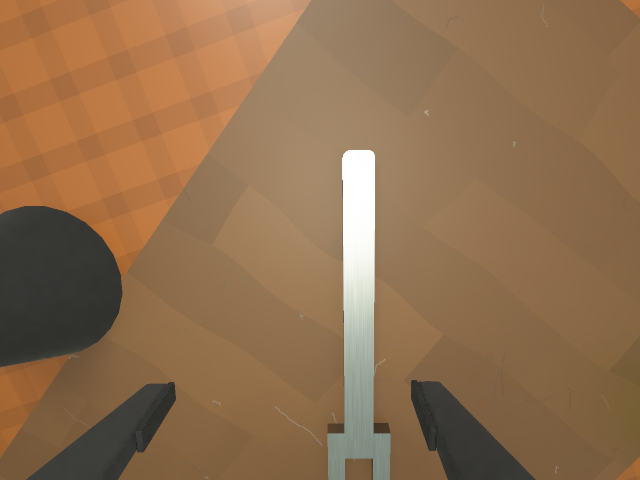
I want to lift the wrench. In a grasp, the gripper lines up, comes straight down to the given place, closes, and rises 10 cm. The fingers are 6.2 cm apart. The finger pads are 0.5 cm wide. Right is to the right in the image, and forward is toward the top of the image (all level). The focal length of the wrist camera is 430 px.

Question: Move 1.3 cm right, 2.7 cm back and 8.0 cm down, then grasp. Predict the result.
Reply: It's held firmly, and lifts cleanly.

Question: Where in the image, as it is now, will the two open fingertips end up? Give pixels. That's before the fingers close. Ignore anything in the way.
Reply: (268, 351) and (403, 349)

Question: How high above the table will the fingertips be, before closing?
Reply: 0.4 cm

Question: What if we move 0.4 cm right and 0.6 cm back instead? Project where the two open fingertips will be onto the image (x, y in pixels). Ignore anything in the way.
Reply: (194, 412) and (426, 410)

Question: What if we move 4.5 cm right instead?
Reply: (347, 392) and (585, 390)

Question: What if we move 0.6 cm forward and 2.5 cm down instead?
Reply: (201, 332) and (396, 330)

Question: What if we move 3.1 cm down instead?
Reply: (207, 341) and (392, 339)

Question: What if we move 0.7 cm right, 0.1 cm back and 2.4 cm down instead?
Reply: (223, 352) and (417, 350)

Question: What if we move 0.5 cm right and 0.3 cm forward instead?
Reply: (194, 381) and (430, 379)
